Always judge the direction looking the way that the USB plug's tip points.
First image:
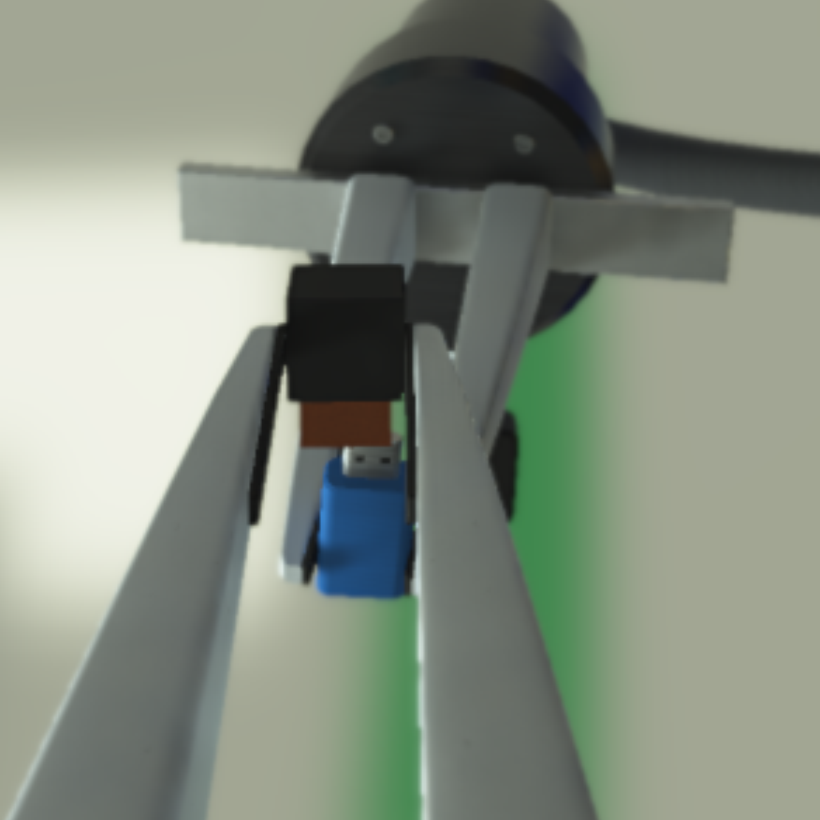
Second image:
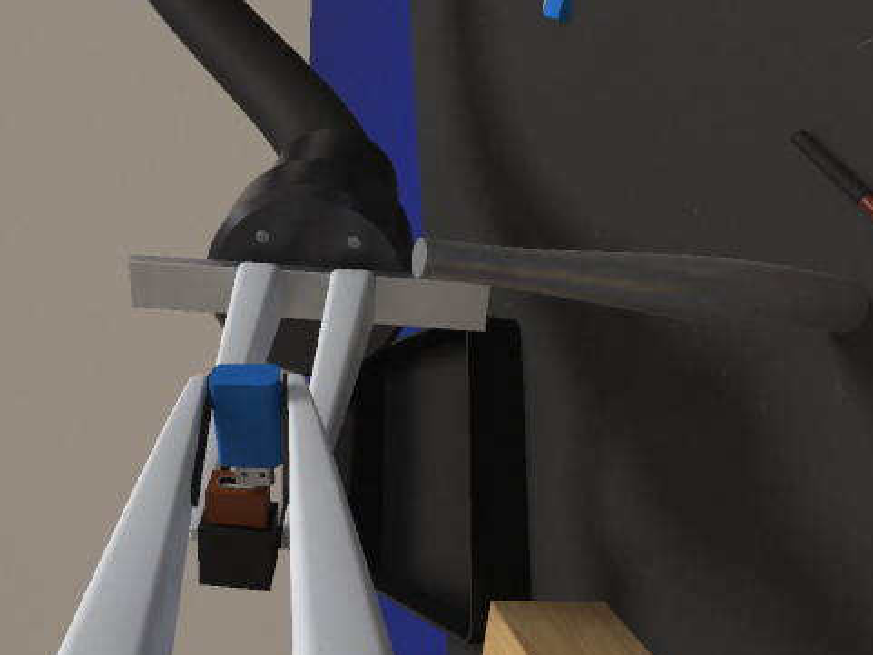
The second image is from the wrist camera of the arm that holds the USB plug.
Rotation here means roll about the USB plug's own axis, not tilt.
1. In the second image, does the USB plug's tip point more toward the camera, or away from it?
Away
